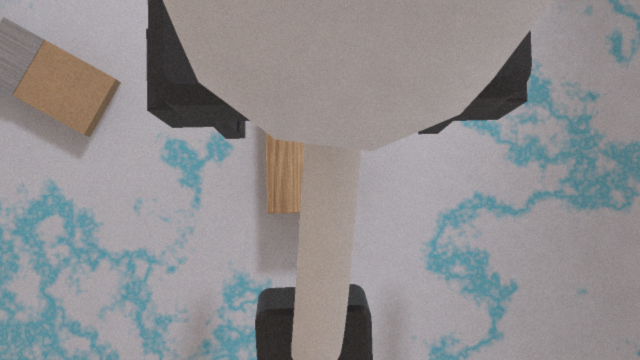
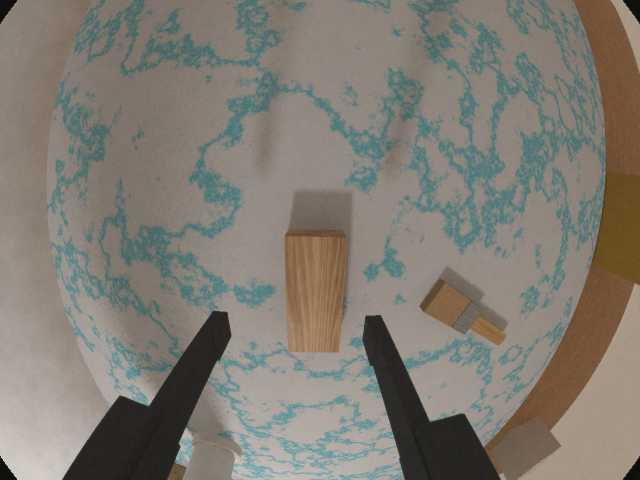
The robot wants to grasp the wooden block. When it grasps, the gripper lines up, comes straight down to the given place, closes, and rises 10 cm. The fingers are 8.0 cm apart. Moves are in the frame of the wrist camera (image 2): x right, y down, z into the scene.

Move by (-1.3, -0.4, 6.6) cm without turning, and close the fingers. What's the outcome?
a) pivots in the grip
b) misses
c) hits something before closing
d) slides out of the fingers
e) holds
c

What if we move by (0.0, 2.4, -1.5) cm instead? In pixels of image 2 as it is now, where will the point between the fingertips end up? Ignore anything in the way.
(294, 375)

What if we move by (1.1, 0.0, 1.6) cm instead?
(314, 319)

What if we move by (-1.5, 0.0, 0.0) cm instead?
(270, 327)

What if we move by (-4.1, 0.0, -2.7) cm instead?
(211, 341)
